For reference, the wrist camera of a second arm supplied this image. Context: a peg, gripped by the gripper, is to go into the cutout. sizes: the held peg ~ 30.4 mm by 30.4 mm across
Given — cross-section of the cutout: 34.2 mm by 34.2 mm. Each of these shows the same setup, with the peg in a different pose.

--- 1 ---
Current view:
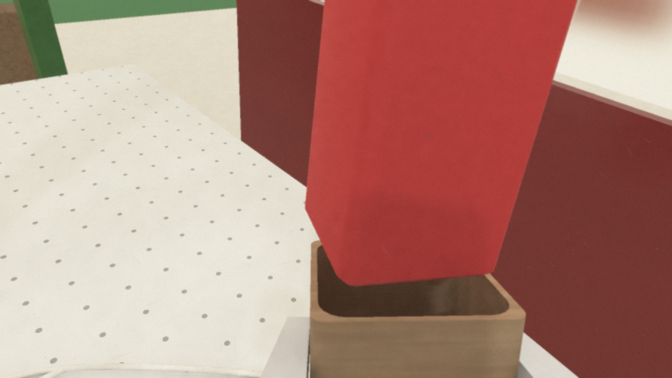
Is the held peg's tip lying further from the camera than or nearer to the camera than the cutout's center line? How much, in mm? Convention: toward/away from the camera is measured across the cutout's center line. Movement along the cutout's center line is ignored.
0.6 mm nearer
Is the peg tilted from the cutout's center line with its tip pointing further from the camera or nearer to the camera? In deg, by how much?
8° further
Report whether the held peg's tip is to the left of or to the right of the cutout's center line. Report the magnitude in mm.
2.3 mm left
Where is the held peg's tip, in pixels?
[390, 239]
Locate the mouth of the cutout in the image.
[400, 272]
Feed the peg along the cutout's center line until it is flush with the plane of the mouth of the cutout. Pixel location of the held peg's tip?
[389, 272]
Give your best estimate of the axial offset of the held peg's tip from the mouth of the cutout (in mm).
7.2

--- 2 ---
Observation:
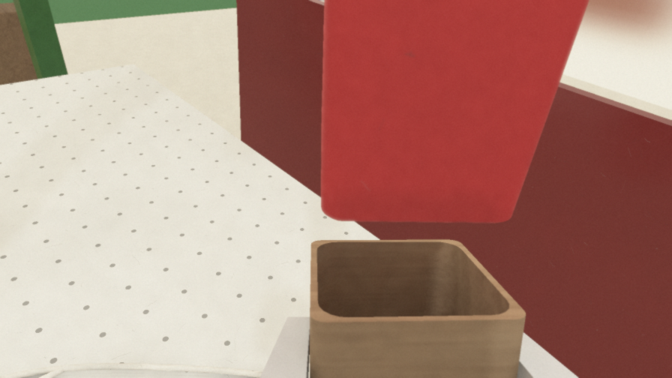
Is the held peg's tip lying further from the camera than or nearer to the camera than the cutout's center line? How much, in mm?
4.7 mm nearer
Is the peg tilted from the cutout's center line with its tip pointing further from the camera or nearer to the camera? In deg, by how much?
21° further
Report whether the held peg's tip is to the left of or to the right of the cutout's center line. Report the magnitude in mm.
0.4 mm left
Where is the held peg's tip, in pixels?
[404, 173]
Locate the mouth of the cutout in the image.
[400, 272]
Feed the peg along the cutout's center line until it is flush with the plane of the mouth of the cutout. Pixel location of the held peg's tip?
[397, 282]
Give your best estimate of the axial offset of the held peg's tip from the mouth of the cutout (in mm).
21.8

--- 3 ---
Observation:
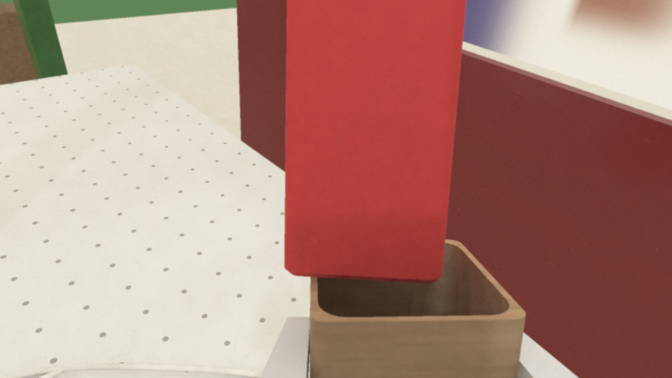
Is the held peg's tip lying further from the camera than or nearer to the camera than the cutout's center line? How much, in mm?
5.9 mm further
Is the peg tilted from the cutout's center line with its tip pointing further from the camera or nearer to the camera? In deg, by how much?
3° nearer
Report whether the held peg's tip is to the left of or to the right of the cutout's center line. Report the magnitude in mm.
8.3 mm left
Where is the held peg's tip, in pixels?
[362, 254]
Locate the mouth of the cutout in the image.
[400, 272]
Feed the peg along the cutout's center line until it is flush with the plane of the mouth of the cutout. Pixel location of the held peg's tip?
[362, 258]
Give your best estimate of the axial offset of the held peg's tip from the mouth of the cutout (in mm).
0.9

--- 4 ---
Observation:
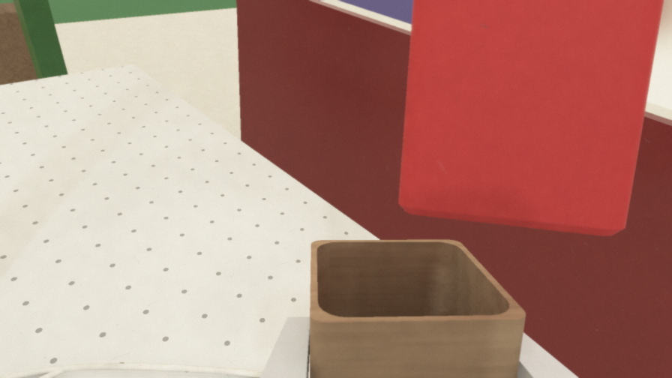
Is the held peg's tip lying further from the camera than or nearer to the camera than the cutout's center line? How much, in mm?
6.7 mm nearer
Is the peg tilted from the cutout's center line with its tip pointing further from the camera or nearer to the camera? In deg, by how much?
4° nearer
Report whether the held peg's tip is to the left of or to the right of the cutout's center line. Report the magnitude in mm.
16.5 mm right
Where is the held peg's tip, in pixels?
[497, 205]
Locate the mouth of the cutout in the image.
[400, 272]
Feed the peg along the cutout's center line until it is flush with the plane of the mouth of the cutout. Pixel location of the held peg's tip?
[486, 299]
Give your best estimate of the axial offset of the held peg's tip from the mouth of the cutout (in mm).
17.6

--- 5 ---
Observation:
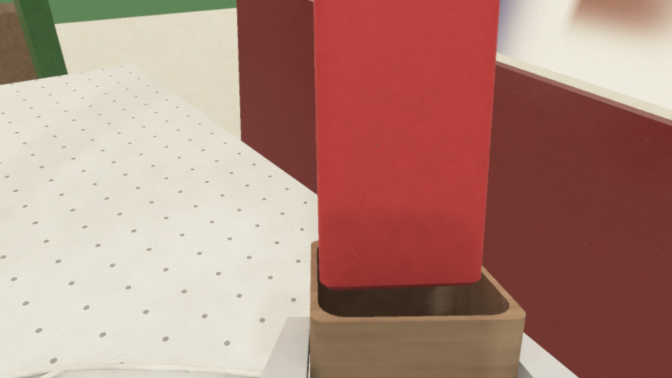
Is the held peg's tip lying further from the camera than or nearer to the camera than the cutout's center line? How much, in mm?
4.2 mm further
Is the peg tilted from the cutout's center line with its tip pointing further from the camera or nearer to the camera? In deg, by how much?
1° nearer
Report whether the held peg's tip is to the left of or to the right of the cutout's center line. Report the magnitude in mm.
2.4 mm left
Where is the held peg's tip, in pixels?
[389, 259]
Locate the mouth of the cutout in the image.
[400, 272]
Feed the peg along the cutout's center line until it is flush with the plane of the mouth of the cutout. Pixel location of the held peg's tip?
[389, 262]
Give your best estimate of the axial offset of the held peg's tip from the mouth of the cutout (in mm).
0.9

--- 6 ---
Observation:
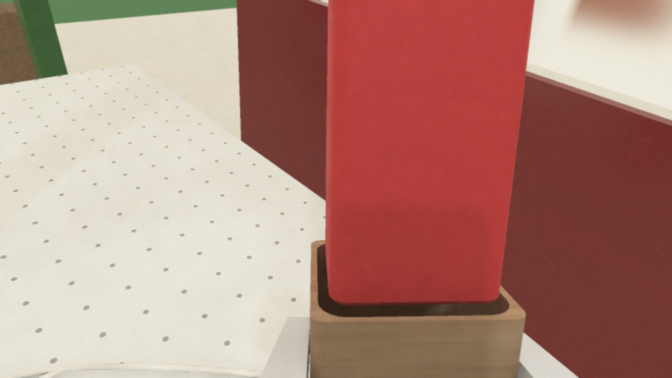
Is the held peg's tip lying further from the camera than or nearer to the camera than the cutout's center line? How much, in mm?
0.0 mm
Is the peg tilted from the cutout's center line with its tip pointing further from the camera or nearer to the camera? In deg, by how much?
0°
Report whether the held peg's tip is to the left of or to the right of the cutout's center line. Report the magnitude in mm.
0.0 mm
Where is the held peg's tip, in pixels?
[400, 270]
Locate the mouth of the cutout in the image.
[400, 272]
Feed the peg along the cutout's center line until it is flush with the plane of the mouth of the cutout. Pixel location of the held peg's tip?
[400, 272]
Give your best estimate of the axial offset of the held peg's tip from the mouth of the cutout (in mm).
0.4

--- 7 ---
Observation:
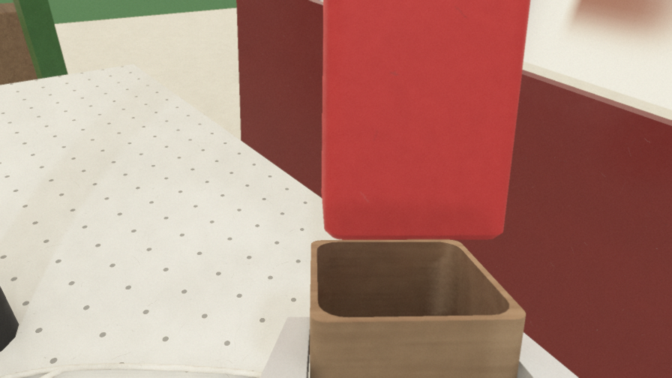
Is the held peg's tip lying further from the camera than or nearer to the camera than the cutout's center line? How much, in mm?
0.9 mm nearer
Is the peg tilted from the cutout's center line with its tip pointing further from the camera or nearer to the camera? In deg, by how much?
0°
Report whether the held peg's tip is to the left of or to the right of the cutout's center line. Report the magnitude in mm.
0.8 mm left
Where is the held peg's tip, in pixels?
[399, 214]
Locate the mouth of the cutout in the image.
[400, 272]
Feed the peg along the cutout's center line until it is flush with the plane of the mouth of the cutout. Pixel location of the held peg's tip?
[396, 273]
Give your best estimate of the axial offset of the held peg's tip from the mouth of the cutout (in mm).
12.7

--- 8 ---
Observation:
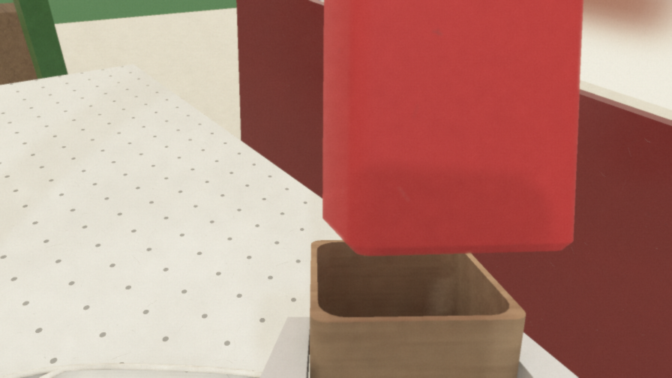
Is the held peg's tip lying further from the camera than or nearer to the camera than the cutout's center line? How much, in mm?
17.0 mm nearer
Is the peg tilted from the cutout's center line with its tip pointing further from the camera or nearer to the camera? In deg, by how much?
10° nearer
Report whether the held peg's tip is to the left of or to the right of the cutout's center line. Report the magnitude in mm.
4.4 mm right
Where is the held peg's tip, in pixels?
[427, 234]
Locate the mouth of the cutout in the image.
[400, 272]
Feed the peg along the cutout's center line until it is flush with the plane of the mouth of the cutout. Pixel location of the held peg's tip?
[421, 317]
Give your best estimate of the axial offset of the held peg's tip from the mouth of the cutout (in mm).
14.6
